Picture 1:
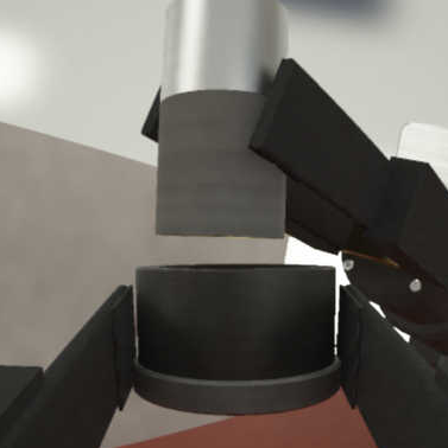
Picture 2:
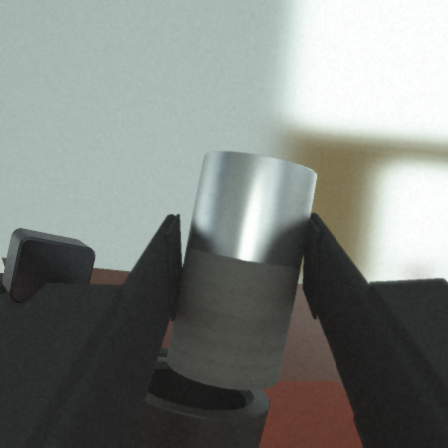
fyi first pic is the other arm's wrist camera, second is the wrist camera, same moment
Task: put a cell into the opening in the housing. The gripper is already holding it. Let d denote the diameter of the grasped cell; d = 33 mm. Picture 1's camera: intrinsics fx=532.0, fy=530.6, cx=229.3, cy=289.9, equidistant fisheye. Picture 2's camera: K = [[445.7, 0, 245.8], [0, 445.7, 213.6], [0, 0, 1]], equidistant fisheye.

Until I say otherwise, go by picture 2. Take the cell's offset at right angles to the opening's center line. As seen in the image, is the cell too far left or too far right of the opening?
Too far right

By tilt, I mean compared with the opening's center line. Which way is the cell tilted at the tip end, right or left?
Right

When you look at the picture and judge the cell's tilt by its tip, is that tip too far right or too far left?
The tip is too far right.

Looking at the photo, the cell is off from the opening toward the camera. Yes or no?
Yes

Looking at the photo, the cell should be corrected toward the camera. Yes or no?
No
